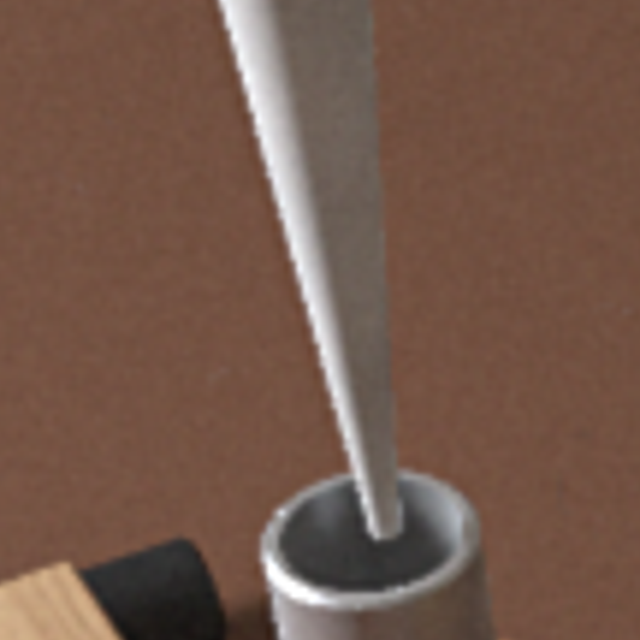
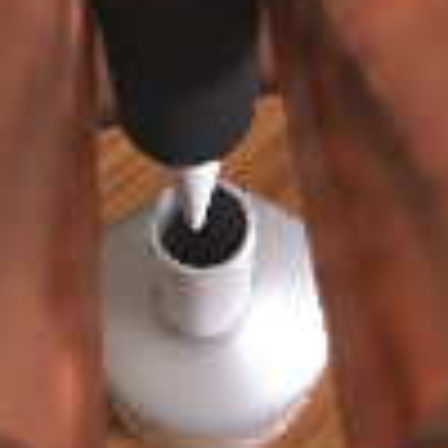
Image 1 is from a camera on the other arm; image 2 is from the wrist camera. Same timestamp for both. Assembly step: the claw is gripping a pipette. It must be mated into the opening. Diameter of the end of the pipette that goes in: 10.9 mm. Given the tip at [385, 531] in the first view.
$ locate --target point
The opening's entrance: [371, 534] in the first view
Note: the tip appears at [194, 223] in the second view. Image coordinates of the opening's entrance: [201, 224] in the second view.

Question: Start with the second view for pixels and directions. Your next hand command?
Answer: It's lined up and straight, so guide it straight in.
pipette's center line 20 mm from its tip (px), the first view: [348, 305]
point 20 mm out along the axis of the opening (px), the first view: [332, 308]
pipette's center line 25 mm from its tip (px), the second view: [191, 173]
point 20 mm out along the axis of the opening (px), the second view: [200, 186]
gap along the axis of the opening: 0.2 mm
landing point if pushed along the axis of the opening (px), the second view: [194, 223]
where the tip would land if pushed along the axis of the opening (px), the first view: [386, 533]
